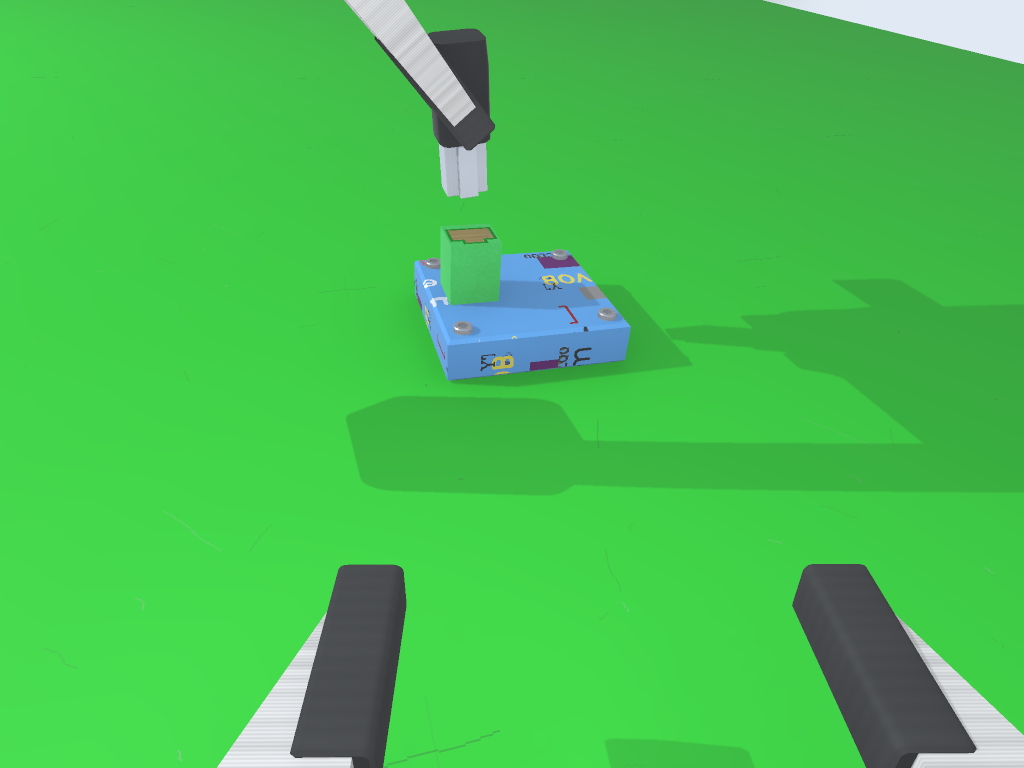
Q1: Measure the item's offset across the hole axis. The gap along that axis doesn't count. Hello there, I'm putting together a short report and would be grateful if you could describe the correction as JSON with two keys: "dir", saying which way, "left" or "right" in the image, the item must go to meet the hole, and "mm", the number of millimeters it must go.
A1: {"dir": "right", "mm": 2.1}

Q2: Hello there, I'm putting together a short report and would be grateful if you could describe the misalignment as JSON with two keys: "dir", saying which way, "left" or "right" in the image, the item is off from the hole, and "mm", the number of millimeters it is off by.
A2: {"dir": "left", "mm": 2.1}

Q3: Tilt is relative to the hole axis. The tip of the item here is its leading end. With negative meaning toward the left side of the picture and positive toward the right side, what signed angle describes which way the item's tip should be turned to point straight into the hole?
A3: -4°

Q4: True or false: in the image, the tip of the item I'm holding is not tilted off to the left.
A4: True

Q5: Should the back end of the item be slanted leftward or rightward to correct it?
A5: It should be slanted rightward.

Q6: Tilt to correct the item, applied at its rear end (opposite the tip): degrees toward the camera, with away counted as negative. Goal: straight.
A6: -7°

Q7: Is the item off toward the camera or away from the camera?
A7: away from the camera
